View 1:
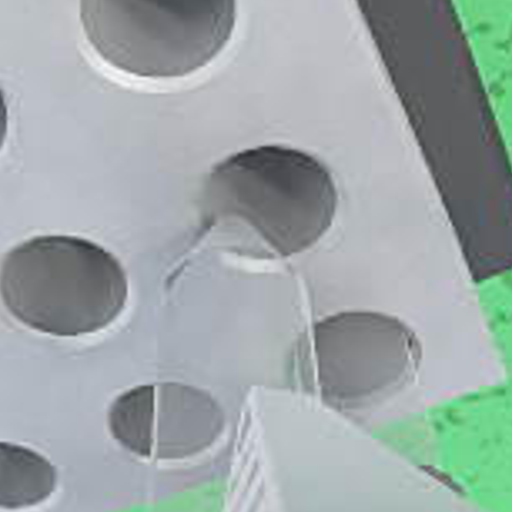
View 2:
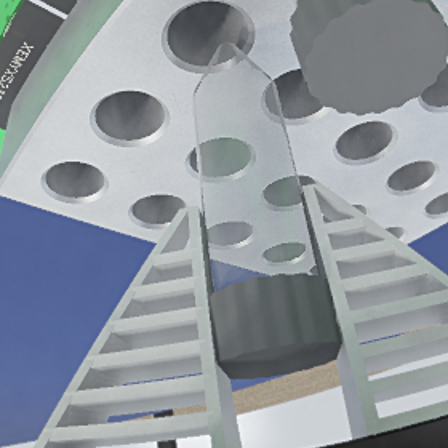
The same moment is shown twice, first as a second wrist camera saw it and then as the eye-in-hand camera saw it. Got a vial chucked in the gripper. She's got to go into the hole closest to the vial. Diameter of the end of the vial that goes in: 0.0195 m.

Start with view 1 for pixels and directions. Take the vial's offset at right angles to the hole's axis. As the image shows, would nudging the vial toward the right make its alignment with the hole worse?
No
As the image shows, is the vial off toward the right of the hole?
No
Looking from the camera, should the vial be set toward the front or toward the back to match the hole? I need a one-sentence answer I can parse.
It should be set toward the front.
